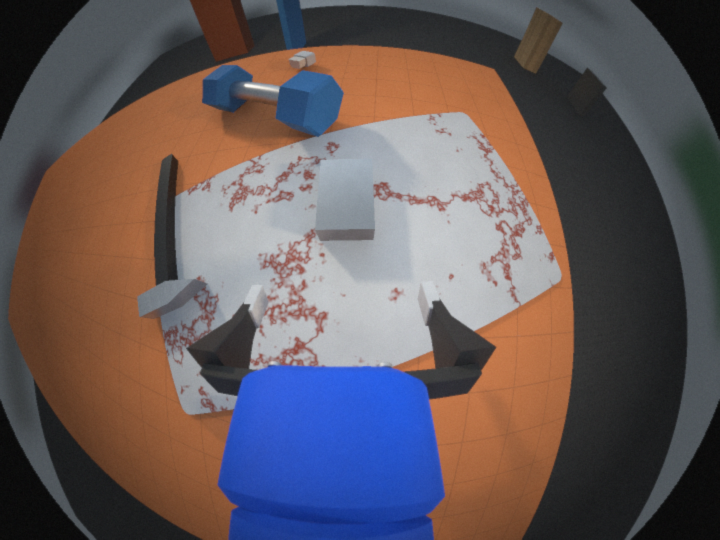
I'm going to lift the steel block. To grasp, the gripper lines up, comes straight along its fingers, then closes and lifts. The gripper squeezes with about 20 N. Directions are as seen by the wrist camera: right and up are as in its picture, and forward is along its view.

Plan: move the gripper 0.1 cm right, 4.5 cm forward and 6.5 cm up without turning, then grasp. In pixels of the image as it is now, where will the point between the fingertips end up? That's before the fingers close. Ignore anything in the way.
(347, 199)

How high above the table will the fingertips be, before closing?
1.8 cm

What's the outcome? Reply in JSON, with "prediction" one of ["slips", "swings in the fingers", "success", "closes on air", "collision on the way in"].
{"prediction": "success"}
